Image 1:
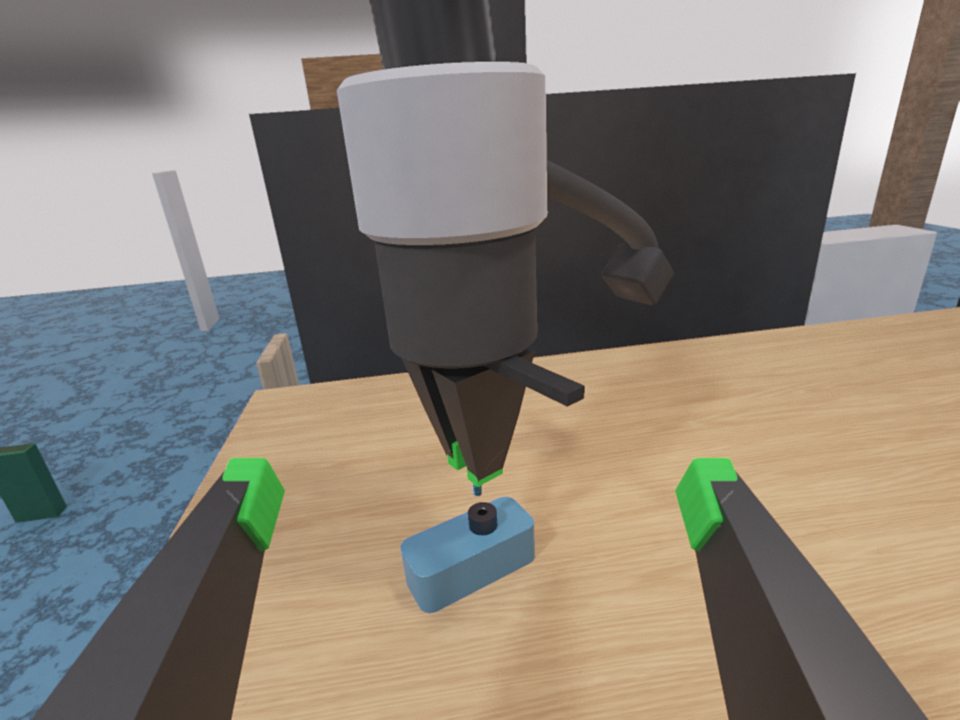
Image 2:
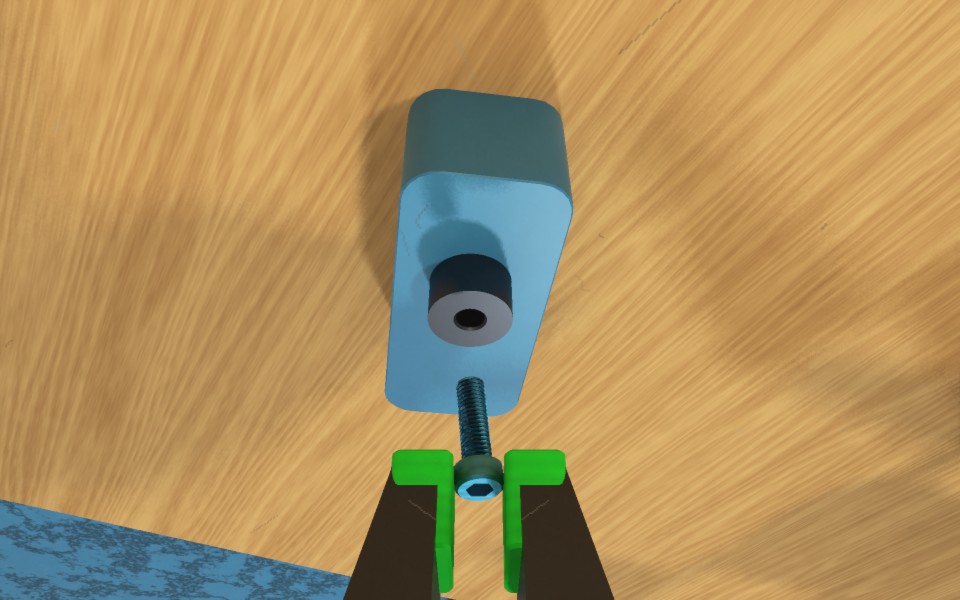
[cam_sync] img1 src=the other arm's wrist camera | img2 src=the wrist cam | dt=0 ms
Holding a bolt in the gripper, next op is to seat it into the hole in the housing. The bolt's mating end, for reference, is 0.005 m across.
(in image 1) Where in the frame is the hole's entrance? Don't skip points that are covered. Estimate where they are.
[482, 511]

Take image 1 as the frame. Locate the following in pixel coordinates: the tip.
[477, 493]

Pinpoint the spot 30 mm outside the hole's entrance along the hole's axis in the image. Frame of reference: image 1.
[478, 464]

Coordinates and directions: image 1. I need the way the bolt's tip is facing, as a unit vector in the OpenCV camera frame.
[0.01, 0.89, 0.46]

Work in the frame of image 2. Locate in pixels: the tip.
[470, 384]

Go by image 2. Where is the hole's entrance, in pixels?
[470, 319]

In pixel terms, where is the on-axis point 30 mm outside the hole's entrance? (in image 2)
[468, 466]

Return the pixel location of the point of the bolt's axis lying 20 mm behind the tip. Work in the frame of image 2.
[479, 488]

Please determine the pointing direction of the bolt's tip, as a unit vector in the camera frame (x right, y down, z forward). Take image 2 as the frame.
[-0.08, -0.73, 0.68]

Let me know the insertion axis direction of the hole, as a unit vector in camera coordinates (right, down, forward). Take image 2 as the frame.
[0.00, -0.74, 0.68]

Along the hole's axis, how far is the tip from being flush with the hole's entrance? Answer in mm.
13.0 mm

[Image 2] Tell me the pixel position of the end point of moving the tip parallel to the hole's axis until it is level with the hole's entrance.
[470, 327]

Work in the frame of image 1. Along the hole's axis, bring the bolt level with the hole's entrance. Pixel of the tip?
[479, 513]

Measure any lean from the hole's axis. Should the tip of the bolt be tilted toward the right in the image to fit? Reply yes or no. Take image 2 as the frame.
yes

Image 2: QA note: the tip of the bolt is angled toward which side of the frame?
Left

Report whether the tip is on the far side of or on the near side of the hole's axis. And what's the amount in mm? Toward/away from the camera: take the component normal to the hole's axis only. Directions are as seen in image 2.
far side, 2.0 mm

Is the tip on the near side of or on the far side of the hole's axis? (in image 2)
far side

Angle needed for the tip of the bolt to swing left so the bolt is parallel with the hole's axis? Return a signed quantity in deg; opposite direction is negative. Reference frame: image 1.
-3
